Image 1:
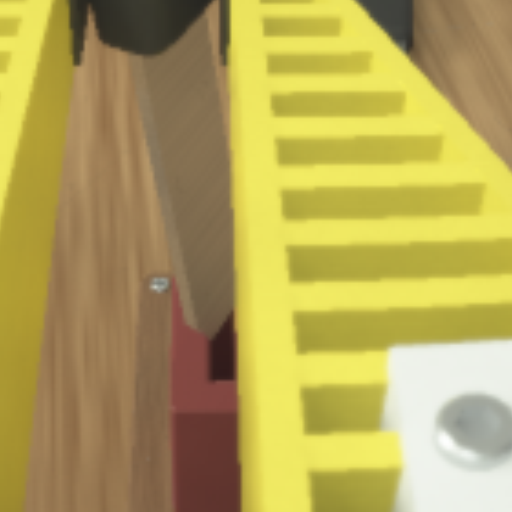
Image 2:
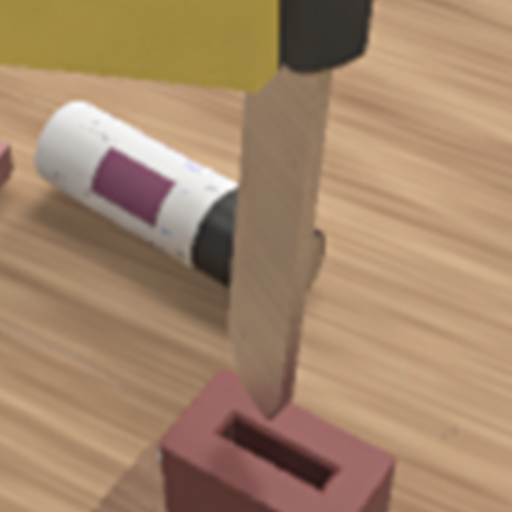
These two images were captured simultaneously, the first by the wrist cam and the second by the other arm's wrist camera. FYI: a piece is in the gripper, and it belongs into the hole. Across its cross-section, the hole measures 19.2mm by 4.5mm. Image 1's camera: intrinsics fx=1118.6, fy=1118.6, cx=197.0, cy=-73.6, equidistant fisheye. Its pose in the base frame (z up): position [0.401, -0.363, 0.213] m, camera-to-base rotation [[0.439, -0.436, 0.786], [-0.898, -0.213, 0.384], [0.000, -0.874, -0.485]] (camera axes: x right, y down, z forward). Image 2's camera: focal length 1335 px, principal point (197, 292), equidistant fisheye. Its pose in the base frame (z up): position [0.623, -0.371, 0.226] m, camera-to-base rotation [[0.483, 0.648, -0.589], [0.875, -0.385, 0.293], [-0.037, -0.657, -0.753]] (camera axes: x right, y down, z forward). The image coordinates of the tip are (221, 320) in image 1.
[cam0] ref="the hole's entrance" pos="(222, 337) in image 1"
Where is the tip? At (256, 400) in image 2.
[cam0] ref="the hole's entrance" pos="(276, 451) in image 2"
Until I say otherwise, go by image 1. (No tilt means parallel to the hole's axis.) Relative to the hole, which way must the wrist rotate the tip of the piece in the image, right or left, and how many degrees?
Left, 8 degrees
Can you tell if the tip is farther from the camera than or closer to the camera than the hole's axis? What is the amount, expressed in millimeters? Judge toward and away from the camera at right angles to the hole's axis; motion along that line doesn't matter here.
closer, 4.2 mm
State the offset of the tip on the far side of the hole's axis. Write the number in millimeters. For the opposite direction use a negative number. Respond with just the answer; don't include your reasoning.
-4.2
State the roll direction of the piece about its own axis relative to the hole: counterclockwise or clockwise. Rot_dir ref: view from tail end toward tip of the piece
clockwise
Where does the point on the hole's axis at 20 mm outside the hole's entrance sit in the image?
(224, 263)
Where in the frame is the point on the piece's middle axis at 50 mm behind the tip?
(180, 99)
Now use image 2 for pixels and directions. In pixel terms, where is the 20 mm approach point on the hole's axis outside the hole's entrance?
(278, 373)
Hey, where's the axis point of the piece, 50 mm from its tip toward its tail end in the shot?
(281, 131)
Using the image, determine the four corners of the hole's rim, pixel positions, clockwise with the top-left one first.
(234, 413), (336, 468), (321, 489), (218, 433)
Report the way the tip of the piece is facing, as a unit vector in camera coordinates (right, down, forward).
[-0.04, 0.74, 0.68]
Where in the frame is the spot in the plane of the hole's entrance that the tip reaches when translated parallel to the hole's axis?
(256, 437)
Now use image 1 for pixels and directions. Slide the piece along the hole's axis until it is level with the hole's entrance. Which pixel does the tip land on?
(220, 355)
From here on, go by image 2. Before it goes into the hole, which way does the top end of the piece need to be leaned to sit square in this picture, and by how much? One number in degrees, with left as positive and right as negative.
4°
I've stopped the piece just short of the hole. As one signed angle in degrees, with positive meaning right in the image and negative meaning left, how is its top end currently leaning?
4°
